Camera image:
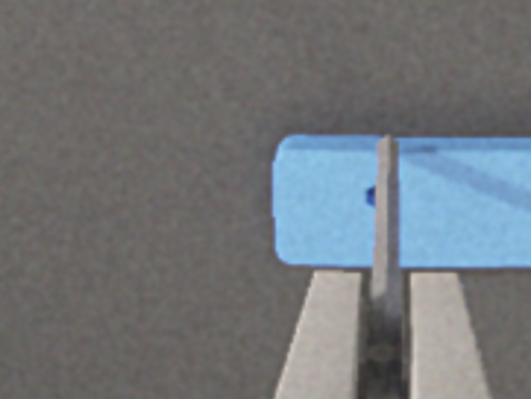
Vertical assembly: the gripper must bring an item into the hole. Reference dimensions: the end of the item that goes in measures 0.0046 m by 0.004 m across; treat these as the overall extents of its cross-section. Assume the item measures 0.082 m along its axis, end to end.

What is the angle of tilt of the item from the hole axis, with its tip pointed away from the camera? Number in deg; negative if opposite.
+0.1

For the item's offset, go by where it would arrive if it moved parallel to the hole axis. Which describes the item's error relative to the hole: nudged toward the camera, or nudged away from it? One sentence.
It's nudged toward the camera.

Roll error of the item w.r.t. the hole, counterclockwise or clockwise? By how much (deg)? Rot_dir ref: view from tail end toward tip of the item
Unclear from this view: probably between 17.0° clockwise and 15.0° counterclockwise. I'd look again from closer, or from another side.
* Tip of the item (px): (388, 146)
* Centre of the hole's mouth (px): (377, 196)
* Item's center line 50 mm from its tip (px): (386, 264)
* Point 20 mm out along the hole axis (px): (375, 241)
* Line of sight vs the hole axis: 23.0°
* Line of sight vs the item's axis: 20.4°
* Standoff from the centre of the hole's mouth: 1.7 mm
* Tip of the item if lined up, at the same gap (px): (377, 200)
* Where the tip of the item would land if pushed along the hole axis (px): (388, 143)
